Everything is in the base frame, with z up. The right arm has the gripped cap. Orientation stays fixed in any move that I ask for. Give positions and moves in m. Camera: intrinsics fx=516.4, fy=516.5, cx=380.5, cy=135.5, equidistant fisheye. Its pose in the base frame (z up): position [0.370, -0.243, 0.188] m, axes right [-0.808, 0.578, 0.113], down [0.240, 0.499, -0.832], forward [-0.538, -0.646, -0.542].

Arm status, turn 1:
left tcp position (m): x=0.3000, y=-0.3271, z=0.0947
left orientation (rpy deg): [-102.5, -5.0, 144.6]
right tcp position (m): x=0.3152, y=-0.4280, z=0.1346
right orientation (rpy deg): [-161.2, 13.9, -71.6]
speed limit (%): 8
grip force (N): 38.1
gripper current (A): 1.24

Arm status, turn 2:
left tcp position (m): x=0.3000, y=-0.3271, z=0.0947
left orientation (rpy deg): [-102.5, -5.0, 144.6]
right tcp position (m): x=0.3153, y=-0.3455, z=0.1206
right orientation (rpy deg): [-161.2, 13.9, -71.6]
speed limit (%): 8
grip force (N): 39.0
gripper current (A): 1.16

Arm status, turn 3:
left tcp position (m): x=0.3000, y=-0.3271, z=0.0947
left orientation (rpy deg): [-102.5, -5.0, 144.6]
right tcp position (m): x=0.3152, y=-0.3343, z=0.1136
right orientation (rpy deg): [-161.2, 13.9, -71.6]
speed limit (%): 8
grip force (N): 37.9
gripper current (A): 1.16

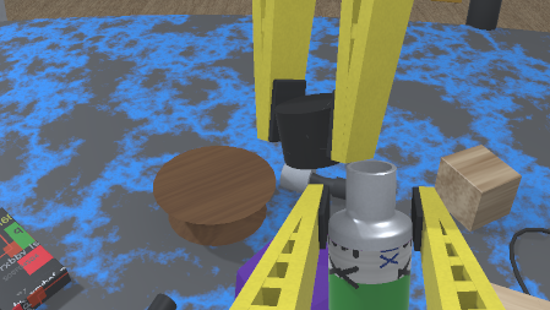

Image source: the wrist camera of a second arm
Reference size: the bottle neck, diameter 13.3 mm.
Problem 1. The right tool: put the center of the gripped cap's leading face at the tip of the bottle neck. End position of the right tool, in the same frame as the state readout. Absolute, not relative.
x=0.3023, y=-0.3289, z=0.1096
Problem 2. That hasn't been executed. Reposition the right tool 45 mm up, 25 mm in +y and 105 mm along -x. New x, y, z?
x=0.2102, y=-0.3093, z=0.1586
